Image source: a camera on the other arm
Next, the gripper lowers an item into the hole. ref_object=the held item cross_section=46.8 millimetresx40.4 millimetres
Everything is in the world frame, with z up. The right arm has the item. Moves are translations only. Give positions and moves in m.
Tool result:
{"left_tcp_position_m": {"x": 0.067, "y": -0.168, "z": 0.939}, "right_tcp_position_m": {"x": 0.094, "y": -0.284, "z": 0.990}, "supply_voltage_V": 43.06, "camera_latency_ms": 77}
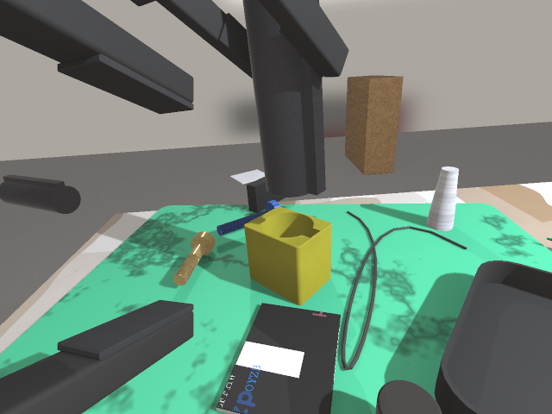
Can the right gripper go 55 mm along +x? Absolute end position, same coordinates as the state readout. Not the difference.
{"x": 0.149, "y": -0.284, "z": 0.990}
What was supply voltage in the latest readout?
43.06 V
